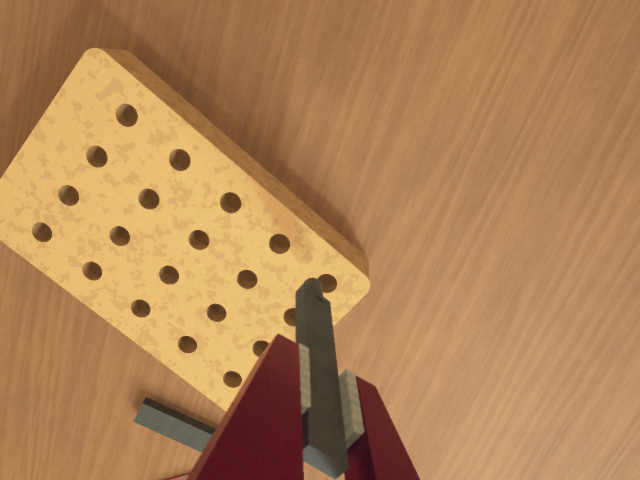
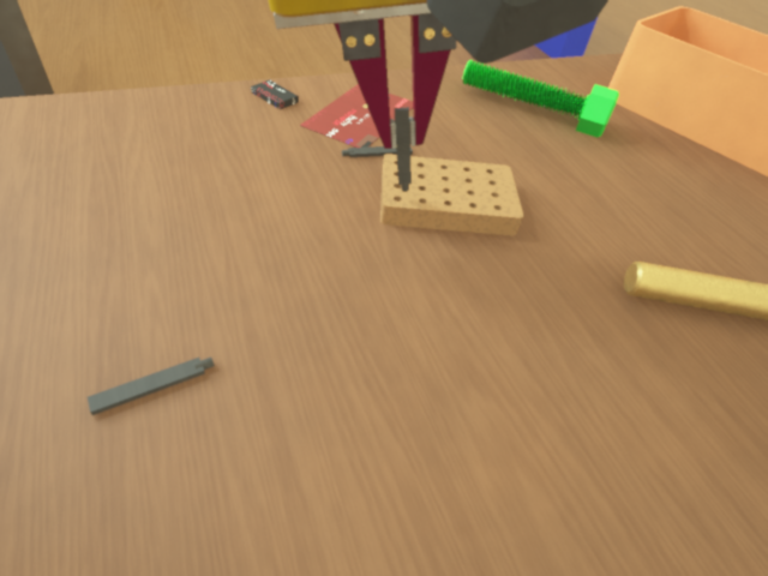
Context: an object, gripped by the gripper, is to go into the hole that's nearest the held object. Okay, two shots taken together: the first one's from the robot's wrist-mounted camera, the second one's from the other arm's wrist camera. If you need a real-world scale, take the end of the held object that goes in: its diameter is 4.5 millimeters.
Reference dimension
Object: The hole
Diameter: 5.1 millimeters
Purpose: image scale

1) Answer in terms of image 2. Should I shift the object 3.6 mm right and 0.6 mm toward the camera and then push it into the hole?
No. That move goes the wrong way. Tilt the object's back end 10° right, pivoting on its leading end. Move the object 3.6 mm left and 0.6 mm toward the camera. Then push it straight in.
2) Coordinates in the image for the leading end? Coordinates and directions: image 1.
(312, 285)
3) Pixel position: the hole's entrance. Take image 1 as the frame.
(326, 283)
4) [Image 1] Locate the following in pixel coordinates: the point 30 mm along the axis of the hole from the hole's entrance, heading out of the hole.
(316, 347)
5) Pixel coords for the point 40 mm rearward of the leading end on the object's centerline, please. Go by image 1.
(319, 414)
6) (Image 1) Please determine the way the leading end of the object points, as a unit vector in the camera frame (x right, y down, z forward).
[-0.05, -0.43, 0.90]
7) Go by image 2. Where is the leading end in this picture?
(405, 189)
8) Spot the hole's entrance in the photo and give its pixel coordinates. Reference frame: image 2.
(397, 198)
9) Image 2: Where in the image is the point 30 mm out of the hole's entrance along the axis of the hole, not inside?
(404, 153)
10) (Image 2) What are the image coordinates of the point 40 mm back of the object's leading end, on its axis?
(402, 125)
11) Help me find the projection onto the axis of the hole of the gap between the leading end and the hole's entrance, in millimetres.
6.5 mm
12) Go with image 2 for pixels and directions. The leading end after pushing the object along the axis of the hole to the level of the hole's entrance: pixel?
(403, 198)
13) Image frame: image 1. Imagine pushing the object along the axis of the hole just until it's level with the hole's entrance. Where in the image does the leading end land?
(314, 274)
